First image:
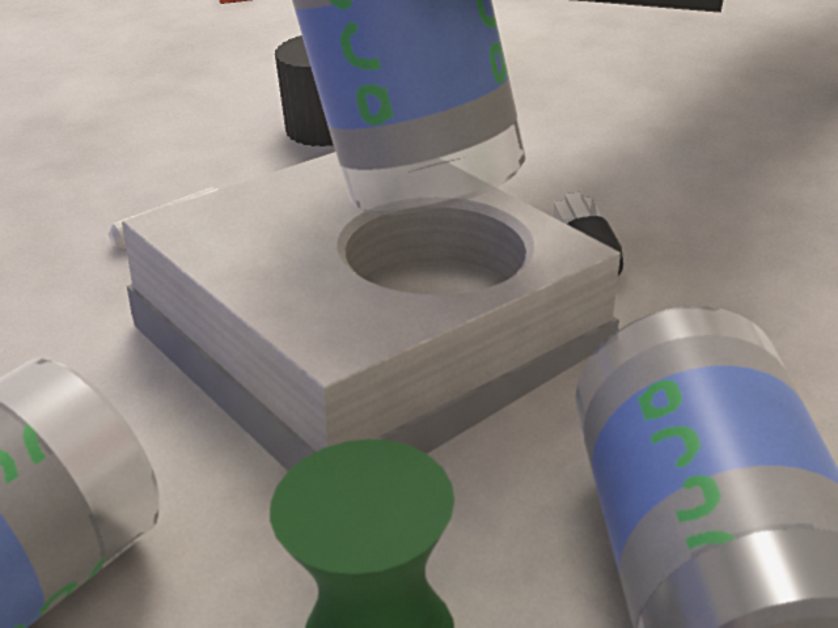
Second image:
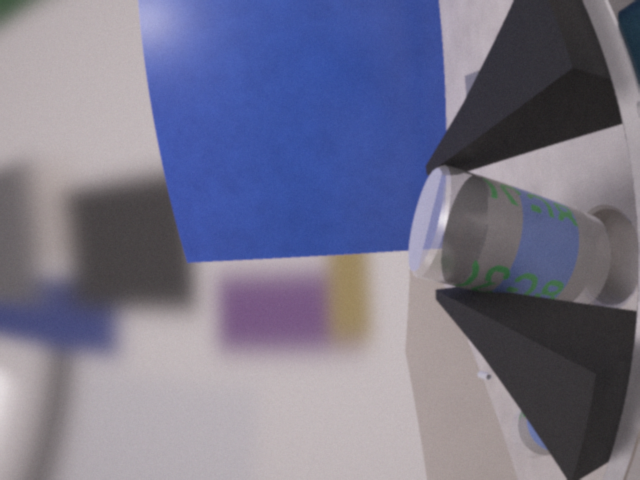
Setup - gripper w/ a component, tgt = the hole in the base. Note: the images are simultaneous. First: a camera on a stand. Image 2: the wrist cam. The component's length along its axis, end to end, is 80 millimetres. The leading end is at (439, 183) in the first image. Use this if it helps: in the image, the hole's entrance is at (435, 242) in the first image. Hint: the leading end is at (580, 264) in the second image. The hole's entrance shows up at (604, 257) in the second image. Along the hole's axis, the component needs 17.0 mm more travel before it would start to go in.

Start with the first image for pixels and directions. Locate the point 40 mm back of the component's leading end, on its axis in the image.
(398, 22)
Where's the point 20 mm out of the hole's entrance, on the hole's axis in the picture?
(436, 171)
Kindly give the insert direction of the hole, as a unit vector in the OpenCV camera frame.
[0.00, 0.84, 0.55]
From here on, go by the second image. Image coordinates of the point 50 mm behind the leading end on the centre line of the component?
(492, 237)
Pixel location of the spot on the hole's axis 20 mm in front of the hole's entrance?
(576, 262)
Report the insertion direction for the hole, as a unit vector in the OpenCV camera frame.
[1.00, -0.07, -0.02]
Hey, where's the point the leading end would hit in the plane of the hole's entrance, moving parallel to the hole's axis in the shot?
(604, 260)
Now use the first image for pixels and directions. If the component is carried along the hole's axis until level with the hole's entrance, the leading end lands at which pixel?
(438, 244)
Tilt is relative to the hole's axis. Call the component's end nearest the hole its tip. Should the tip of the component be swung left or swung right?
It should be swung left.
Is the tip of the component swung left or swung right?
It's swung right.
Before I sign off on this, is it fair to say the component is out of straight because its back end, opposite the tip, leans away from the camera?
Yes
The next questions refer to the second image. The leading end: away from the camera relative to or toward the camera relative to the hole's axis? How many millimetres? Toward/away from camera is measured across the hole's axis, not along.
Away, 0.3 mm
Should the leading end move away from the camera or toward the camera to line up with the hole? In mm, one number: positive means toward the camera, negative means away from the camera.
0.3
